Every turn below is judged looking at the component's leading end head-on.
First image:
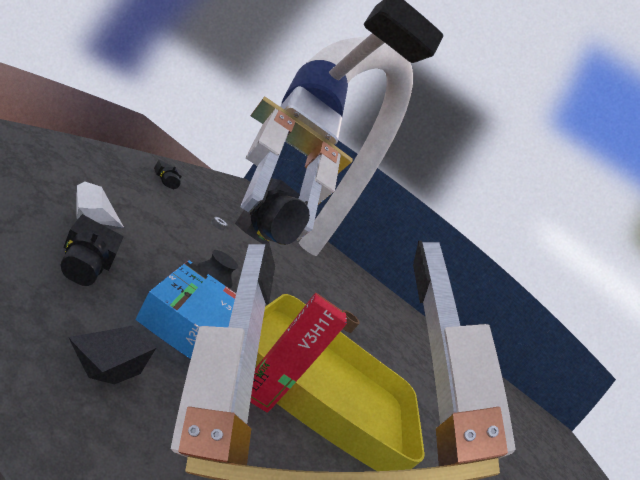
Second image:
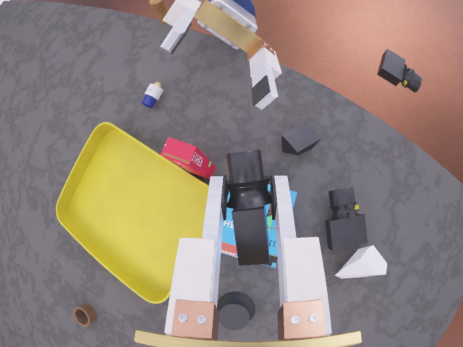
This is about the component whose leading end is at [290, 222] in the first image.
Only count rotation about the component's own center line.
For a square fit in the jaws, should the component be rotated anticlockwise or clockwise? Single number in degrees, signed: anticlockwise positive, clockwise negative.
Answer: 4

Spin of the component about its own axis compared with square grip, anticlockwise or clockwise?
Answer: Clockwise
